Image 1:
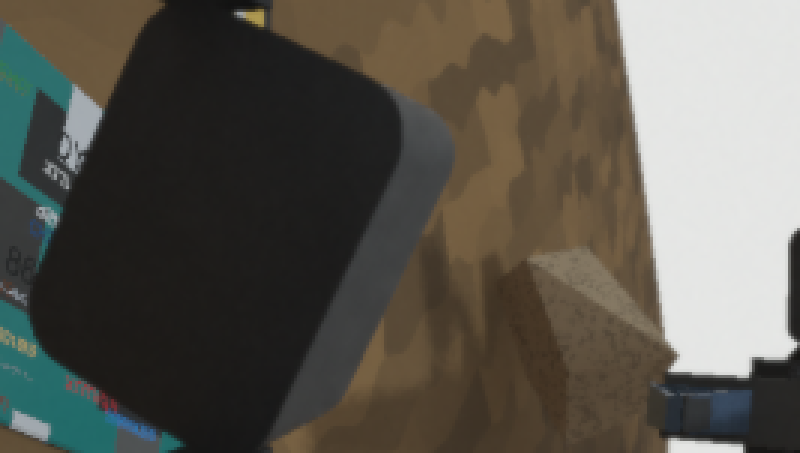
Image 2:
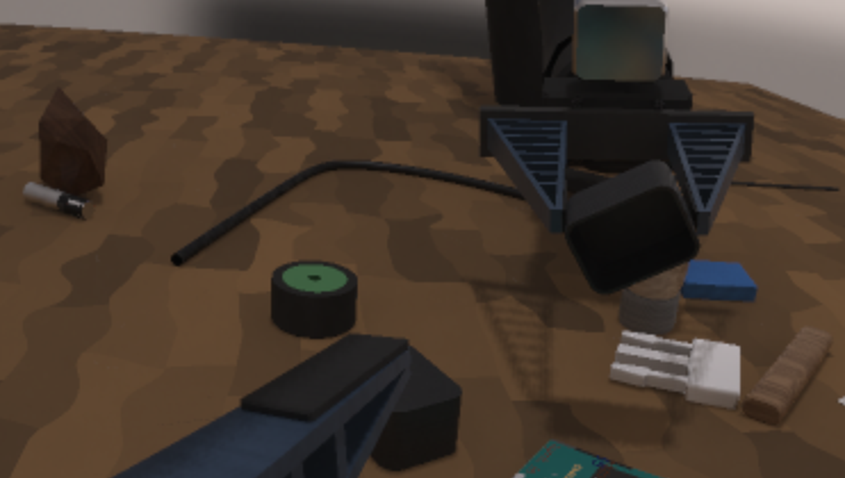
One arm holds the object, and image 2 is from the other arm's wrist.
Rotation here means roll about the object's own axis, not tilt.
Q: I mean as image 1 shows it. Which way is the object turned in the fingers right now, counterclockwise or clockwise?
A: clockwise

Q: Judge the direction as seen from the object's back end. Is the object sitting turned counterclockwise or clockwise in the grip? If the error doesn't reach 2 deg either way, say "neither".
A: clockwise
